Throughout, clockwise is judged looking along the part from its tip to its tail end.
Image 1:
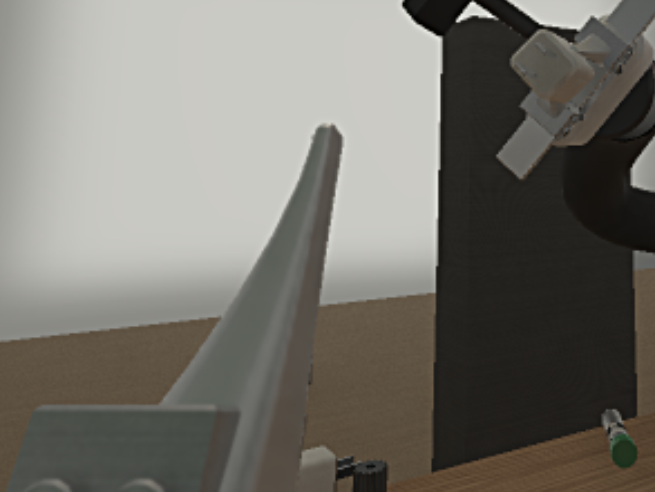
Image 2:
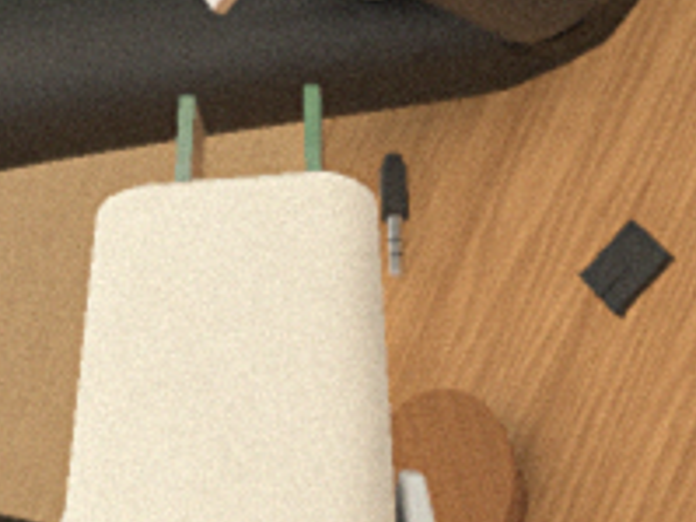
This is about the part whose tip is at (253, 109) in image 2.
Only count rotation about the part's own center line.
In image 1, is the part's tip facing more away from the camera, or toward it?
Toward
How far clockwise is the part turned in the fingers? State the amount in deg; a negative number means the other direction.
7.0
